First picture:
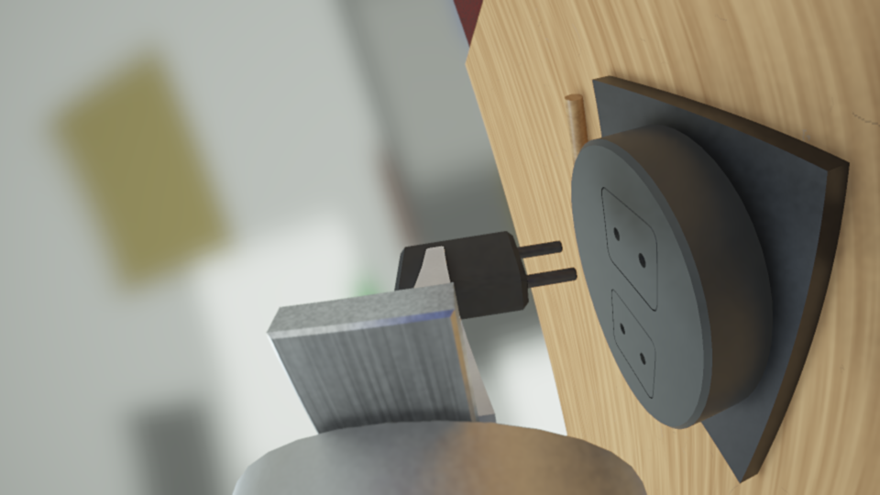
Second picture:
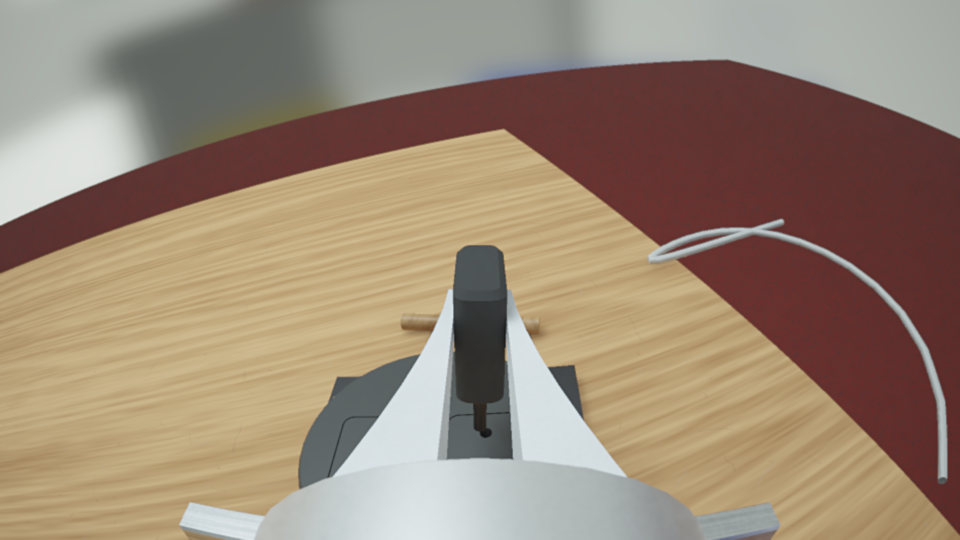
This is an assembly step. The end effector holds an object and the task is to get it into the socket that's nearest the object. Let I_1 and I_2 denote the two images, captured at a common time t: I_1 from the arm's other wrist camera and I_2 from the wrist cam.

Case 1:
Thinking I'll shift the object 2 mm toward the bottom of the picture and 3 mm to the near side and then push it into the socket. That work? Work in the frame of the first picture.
Not yet. Swing the object's back end 8° toward the bottom of the picture, pivoting on its tip. Then make that move, and guide it straight in.
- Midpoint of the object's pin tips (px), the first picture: (568, 259)
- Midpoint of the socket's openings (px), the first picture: (628, 246)
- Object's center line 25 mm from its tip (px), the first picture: (494, 271)
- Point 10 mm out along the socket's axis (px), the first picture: (602, 255)
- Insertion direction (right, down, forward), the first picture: [0.96, -0.29, -0.04]
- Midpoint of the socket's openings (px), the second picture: (485, 452)
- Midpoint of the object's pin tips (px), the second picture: (480, 409)
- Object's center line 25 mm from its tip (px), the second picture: (480, 353)
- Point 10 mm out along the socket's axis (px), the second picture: (482, 436)
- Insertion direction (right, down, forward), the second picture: [0.11, 0.84, 0.53]
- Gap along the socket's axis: 21 mm
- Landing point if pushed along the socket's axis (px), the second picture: (485, 443)
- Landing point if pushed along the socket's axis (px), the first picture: (623, 241)
